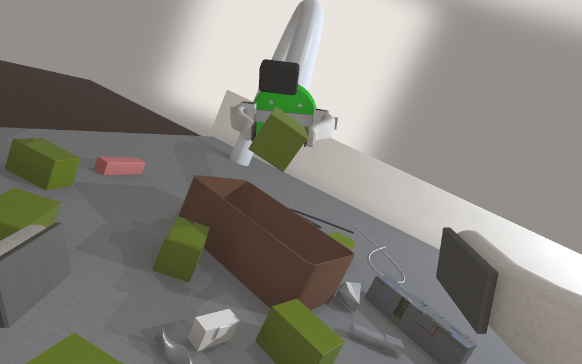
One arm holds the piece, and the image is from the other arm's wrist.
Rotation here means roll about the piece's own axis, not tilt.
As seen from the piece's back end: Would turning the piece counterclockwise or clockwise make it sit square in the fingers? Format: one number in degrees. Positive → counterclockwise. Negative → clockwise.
-29
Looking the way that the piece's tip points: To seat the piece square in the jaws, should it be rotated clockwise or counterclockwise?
clockwise
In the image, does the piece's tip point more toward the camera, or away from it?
toward
